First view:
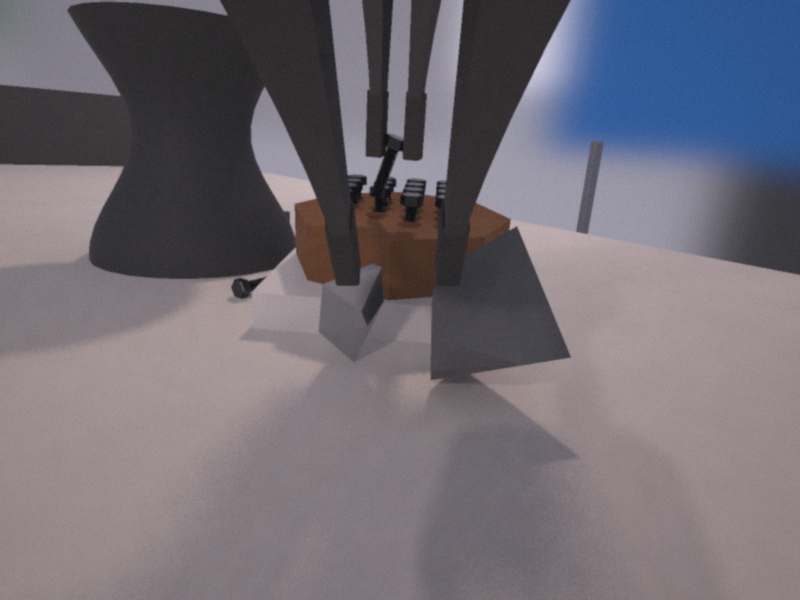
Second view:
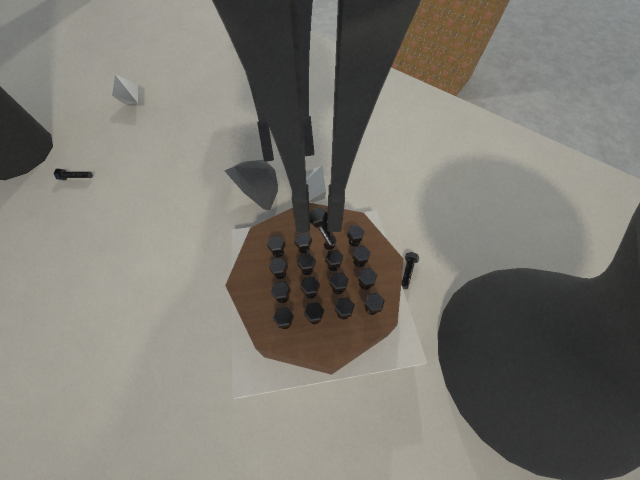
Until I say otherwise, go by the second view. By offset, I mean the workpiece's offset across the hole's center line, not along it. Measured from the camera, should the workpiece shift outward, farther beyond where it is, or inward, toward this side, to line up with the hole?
Outward

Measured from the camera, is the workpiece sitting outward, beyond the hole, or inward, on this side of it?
Inward

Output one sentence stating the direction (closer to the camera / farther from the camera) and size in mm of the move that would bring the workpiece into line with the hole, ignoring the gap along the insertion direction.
Move it 3.1 mm farther from the camera.

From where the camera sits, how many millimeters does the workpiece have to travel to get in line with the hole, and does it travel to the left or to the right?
1.5 mm, to the left

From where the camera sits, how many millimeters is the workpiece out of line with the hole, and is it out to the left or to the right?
1.5 mm, to the right

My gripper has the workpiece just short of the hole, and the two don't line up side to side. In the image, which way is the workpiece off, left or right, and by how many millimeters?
Right, 1.5 mm

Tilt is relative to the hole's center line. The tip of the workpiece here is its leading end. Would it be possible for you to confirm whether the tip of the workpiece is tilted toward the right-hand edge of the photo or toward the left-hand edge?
It is tilted toward the right-hand edge.
